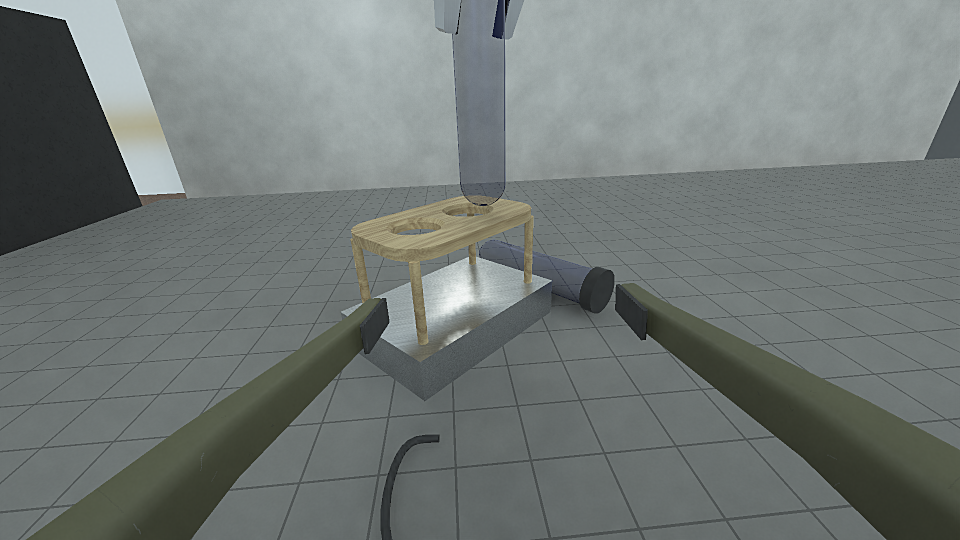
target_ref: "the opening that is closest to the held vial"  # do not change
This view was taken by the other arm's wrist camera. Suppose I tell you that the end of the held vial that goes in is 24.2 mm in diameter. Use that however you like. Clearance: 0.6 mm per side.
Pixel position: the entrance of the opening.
(467, 209)
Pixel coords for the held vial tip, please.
(483, 205)
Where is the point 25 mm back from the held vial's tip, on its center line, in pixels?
(482, 157)
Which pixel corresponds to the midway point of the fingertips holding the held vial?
(475, 35)
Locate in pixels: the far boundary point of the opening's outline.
(468, 203)
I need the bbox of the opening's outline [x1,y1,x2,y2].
[445, 203, 490, 215]
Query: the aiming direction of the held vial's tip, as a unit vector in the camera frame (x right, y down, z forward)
[0.04, 0.91, 0.42]
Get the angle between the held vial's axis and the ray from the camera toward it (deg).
75.7
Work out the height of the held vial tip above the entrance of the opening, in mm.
4.5
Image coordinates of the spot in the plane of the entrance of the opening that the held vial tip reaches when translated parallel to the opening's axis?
(483, 213)
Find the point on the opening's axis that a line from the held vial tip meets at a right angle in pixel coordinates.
(467, 201)
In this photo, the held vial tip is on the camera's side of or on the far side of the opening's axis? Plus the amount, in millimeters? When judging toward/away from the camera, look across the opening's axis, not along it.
9.2 mm to the camera's side
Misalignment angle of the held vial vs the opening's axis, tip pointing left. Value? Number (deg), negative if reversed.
0.0
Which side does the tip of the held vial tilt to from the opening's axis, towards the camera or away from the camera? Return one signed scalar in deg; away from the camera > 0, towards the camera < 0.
0.0
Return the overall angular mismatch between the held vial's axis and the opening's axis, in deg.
0.0
